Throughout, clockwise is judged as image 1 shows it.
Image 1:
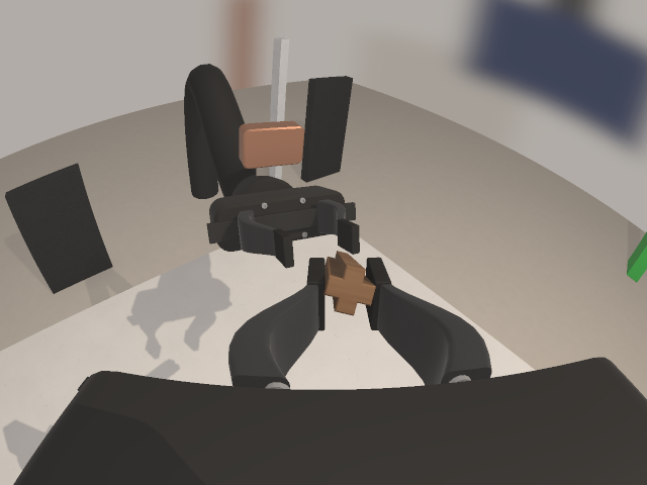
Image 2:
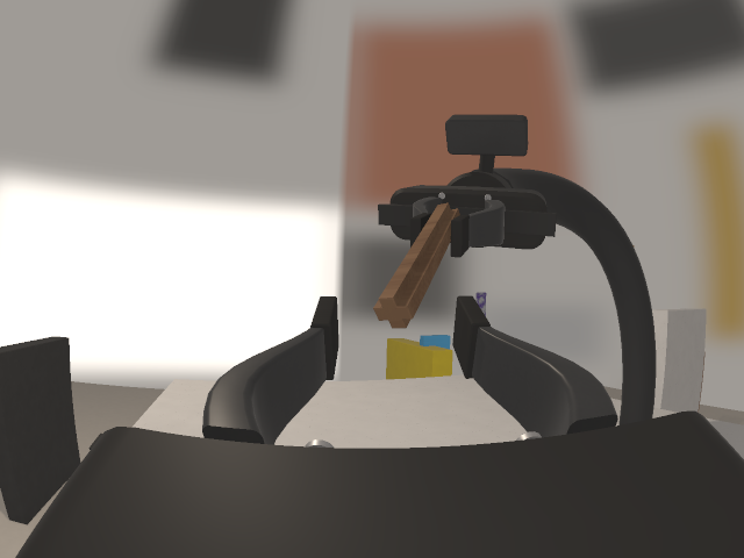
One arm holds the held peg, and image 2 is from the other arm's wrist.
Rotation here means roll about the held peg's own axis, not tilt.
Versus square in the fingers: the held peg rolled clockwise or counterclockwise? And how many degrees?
14 degrees clockwise
